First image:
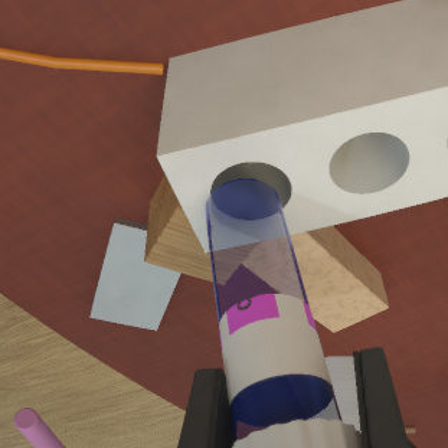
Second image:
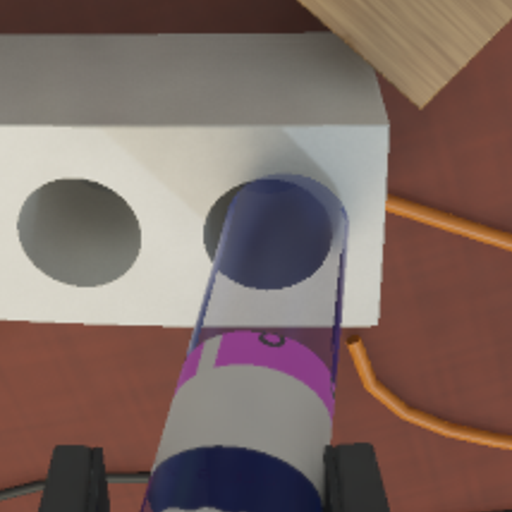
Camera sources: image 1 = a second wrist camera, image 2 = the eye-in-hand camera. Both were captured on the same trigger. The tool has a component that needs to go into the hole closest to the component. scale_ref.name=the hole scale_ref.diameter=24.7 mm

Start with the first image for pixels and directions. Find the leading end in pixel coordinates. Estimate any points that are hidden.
(242, 206)
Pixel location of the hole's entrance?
(251, 192)
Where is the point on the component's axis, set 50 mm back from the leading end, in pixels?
(268, 336)
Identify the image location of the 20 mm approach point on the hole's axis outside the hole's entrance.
(254, 242)
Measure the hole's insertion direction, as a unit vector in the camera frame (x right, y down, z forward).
[-0.09, -0.58, 0.81]
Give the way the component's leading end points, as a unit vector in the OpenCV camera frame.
[-0.18, -0.50, 0.85]
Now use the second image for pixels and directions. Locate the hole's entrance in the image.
(267, 236)
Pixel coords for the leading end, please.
(287, 223)
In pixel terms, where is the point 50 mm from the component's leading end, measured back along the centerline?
(253, 407)
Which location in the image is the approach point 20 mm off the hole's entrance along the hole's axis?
(266, 293)
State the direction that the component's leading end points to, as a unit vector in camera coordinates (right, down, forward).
[0.17, -0.36, 0.92]
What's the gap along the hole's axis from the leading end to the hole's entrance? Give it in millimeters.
1.5 mm
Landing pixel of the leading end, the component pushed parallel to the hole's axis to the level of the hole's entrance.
(287, 219)
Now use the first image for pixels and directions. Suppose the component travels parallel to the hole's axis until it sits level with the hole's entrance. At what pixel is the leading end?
(242, 203)
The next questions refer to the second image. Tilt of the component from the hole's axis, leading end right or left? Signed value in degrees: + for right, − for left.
6.3
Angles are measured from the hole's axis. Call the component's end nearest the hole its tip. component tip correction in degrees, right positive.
-6.3
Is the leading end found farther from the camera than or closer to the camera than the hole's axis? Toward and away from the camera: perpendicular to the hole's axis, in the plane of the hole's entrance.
closer
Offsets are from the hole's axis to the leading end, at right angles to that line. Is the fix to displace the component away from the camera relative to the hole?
Yes
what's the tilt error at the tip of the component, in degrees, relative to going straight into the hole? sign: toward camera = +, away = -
+3.9°
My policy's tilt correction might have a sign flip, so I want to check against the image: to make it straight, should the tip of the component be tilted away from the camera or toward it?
The tip should be tilted away from the camera.
